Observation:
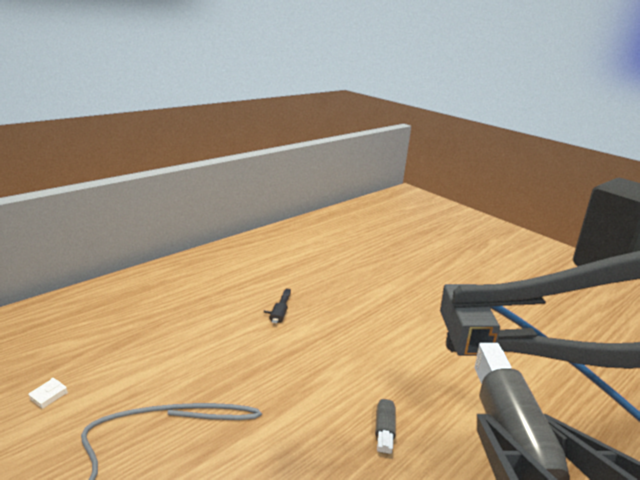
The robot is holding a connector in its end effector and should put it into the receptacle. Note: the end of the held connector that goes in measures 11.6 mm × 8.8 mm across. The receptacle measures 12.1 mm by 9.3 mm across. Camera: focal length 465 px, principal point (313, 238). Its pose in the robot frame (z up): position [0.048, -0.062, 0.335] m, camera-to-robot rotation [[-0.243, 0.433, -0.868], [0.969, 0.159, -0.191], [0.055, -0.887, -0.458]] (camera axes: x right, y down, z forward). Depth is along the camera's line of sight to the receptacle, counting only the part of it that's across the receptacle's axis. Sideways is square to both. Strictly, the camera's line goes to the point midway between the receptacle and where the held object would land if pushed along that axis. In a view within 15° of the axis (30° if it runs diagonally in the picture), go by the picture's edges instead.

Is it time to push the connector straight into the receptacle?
Yes. It's lined up and straight, so guide it straight in.
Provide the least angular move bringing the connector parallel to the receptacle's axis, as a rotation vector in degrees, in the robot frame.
[0, 0, 0]
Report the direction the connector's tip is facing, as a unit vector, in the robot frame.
[-0.97, -0.24, 0.02]
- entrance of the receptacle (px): (478, 340)
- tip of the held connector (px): (485, 355)
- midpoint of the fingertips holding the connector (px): (511, 421)
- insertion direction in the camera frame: [-0.01, -0.47, 0.88]
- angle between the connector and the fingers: 28 degrees
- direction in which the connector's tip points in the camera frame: [0.00, -0.47, 0.88]
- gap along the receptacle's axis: 8.1 mm
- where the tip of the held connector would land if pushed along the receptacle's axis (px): (478, 340)
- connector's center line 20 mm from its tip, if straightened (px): (506, 397)
